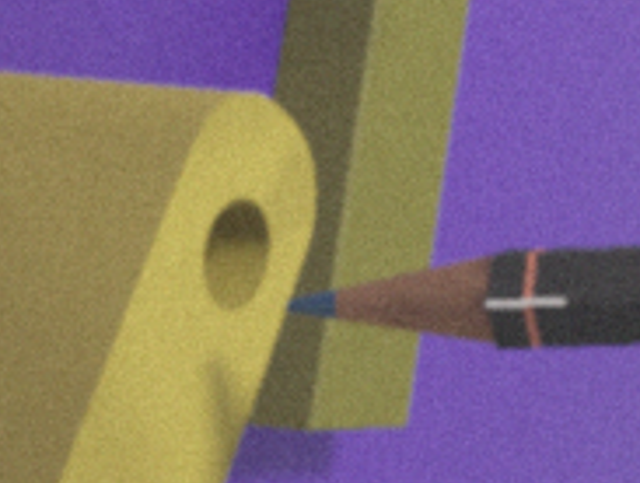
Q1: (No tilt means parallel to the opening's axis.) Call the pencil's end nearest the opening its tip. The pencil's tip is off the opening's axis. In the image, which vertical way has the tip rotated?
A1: Down
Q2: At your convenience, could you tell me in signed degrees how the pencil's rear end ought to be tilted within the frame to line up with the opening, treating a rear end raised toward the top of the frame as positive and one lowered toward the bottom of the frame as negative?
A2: -7.4°
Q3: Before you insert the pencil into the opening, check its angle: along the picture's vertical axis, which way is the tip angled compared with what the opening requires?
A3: Down
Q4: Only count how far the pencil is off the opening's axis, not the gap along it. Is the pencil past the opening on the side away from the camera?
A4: No
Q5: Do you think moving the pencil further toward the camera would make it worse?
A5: Yes
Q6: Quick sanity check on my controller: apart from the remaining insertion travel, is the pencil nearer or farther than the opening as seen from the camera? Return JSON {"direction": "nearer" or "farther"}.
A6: {"direction": "nearer"}
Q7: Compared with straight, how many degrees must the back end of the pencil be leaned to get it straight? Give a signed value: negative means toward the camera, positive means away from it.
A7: -6.4°
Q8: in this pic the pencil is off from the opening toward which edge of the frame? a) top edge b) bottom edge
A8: b
